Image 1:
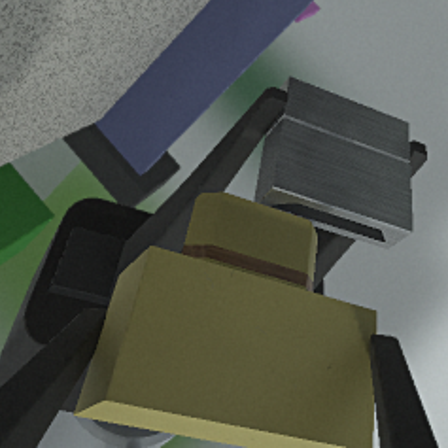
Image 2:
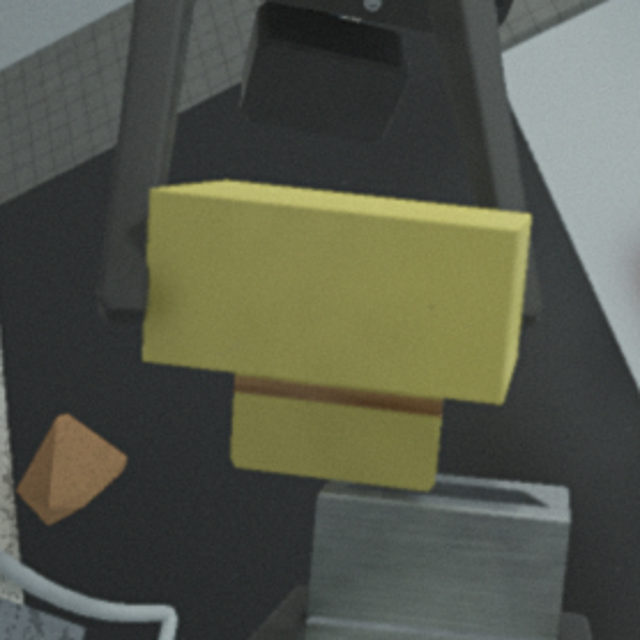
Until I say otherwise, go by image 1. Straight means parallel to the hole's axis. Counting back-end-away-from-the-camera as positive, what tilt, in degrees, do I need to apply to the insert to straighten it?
-3 degrees

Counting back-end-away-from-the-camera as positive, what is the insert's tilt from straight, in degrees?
3 degrees

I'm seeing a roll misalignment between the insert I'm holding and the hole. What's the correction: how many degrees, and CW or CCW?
2° CCW

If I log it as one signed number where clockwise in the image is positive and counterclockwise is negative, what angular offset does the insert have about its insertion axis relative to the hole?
2°

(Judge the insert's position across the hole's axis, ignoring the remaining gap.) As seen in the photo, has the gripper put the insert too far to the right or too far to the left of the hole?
It has put it too far to the left.

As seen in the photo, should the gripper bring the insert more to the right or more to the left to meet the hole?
It should bring it more to the right.

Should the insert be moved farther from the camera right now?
Yes

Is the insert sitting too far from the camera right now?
No

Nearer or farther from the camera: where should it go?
farther
